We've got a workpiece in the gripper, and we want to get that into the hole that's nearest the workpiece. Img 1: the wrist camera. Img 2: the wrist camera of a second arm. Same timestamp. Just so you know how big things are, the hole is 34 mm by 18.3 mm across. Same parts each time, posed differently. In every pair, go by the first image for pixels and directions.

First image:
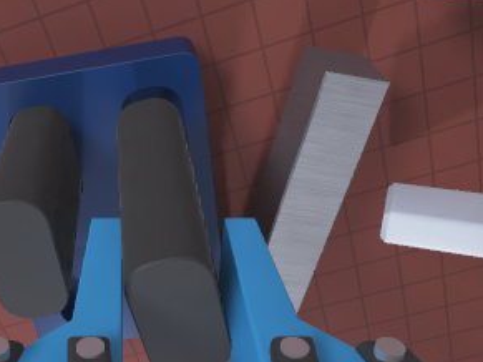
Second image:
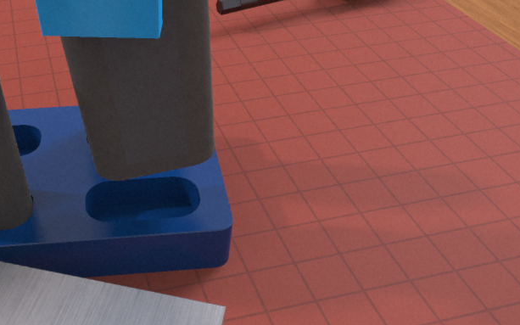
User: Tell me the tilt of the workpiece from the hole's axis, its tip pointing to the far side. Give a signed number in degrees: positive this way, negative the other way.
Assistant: -5
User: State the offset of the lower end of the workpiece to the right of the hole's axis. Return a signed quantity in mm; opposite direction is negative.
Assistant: 0
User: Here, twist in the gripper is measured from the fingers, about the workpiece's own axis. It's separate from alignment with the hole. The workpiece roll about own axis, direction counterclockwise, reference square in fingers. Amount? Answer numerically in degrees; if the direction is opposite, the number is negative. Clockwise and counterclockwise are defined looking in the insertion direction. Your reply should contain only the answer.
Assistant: 15
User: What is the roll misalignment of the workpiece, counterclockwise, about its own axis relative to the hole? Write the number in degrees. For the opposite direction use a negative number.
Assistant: 5
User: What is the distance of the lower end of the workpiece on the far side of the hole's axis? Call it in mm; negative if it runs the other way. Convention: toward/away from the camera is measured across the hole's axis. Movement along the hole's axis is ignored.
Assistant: -4
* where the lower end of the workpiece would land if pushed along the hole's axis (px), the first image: [154, 129]

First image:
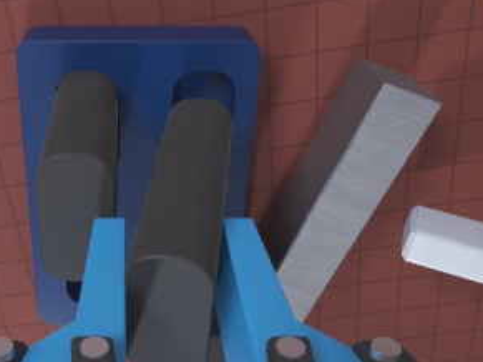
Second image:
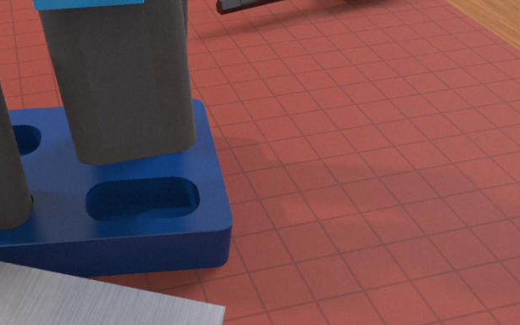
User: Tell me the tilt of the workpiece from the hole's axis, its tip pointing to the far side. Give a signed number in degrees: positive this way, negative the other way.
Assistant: -3
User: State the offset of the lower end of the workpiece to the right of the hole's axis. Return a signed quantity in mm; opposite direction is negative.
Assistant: -3
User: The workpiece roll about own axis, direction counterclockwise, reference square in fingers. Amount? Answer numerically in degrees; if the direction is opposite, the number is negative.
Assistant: 1
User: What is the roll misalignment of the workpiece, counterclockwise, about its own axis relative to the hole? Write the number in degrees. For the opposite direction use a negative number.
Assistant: 0
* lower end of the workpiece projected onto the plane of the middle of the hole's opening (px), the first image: [192, 129]

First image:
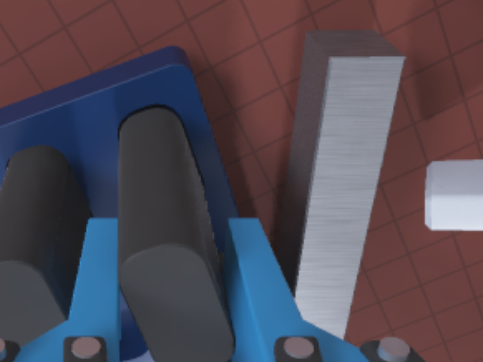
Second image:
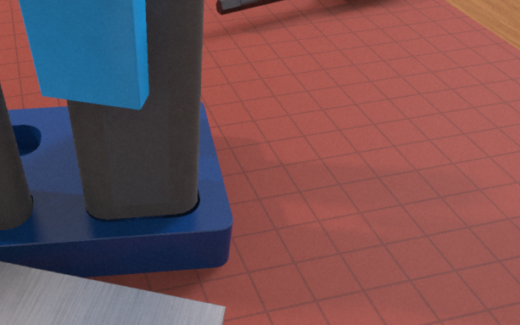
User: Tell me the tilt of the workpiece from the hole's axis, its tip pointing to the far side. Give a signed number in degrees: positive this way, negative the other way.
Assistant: 0
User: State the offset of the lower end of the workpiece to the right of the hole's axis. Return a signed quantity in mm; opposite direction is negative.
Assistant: 0
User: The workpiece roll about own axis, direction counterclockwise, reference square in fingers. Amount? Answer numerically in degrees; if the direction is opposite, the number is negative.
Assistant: 21
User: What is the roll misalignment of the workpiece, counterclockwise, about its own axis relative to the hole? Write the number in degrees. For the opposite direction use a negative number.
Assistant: 0
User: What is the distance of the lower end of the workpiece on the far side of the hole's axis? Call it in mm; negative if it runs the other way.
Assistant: 0
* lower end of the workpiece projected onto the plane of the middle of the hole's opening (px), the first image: [162, 163]

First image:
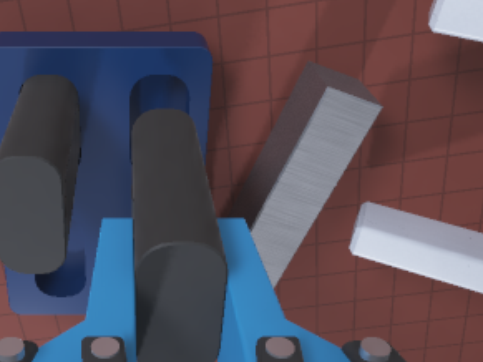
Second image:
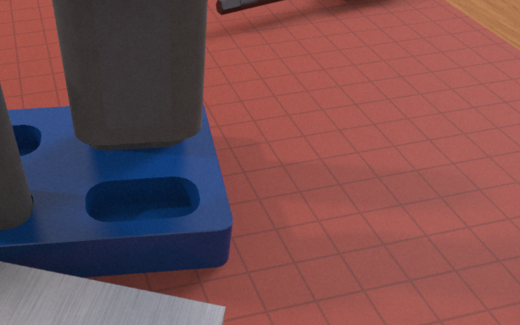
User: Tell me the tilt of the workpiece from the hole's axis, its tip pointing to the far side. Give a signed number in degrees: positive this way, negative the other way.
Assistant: 0
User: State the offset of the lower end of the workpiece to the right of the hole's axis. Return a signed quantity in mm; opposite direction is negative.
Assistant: 0
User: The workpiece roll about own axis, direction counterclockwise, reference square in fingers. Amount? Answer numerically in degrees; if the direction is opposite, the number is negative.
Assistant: 0
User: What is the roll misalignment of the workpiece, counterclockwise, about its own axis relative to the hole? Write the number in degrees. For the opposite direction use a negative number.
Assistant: 0
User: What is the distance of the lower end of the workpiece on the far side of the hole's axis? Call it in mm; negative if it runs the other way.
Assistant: 0
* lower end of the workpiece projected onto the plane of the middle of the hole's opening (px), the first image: [158, 127]
